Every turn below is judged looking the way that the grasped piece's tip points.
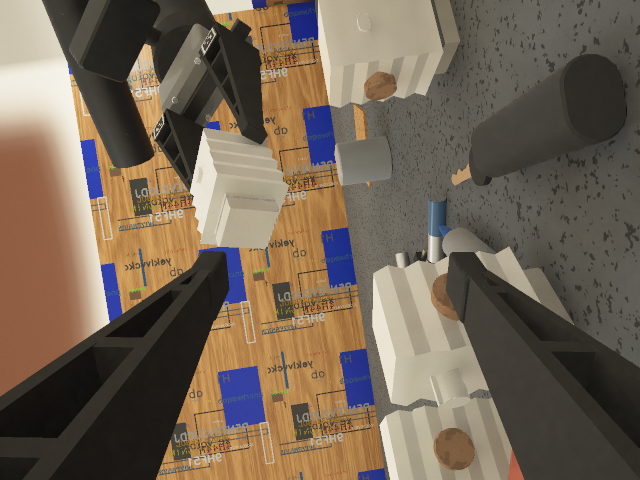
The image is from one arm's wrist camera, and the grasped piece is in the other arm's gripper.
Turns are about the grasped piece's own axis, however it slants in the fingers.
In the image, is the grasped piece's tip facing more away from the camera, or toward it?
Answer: Toward

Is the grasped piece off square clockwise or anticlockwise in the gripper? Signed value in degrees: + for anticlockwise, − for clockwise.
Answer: -19

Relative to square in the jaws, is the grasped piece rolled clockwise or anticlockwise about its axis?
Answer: Clockwise
